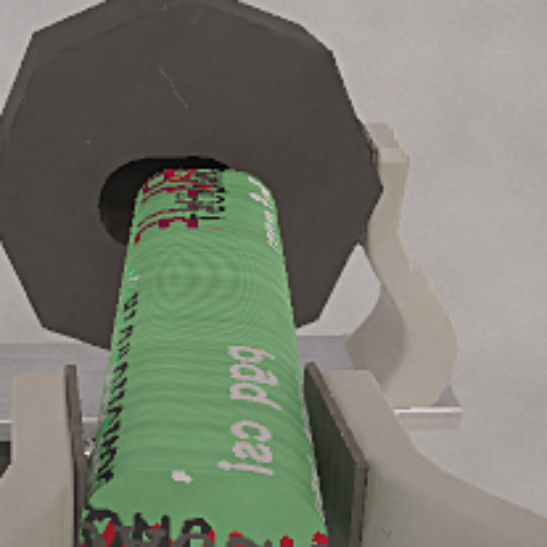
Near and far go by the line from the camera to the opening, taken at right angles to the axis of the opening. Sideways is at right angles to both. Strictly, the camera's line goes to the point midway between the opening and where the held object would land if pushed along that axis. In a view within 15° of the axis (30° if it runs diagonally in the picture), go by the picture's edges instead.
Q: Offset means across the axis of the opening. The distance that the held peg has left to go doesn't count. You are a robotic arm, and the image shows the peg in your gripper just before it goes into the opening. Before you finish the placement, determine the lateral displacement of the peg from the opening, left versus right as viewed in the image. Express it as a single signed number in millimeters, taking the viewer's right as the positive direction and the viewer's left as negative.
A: +5 mm
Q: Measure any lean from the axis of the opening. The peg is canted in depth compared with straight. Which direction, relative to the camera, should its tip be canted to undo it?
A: Toward the camera
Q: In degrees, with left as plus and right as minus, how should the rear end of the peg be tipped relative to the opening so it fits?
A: -9°
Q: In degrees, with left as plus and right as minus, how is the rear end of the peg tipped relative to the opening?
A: +9°
